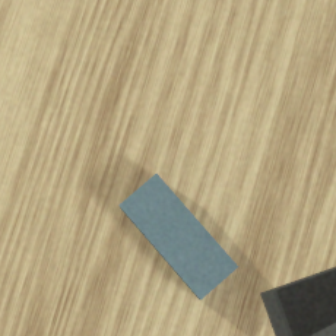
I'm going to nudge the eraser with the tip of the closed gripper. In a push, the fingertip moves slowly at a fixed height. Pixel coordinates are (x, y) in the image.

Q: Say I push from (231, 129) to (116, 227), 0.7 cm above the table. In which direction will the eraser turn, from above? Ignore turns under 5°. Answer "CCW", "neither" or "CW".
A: CCW
